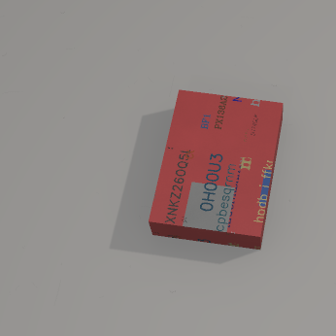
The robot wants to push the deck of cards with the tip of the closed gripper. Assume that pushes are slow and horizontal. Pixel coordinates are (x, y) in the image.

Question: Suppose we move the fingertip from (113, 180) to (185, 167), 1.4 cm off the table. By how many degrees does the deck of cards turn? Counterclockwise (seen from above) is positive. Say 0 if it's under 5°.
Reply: 0
